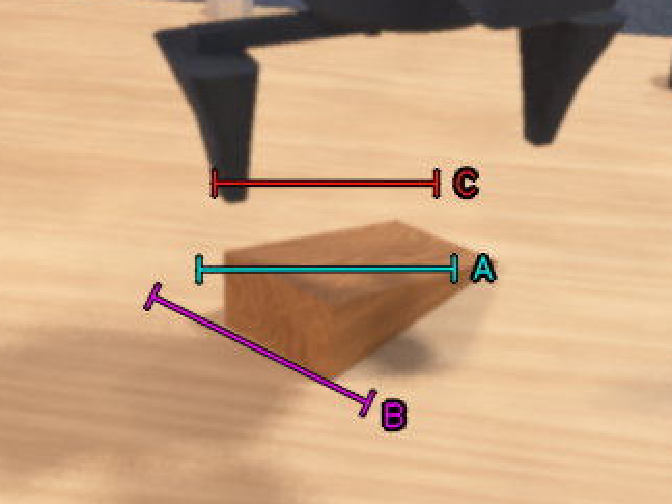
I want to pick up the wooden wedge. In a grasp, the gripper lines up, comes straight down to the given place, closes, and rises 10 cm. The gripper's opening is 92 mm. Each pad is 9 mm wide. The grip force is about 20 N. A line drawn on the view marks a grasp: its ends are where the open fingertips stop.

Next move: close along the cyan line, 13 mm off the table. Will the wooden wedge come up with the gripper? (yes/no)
no
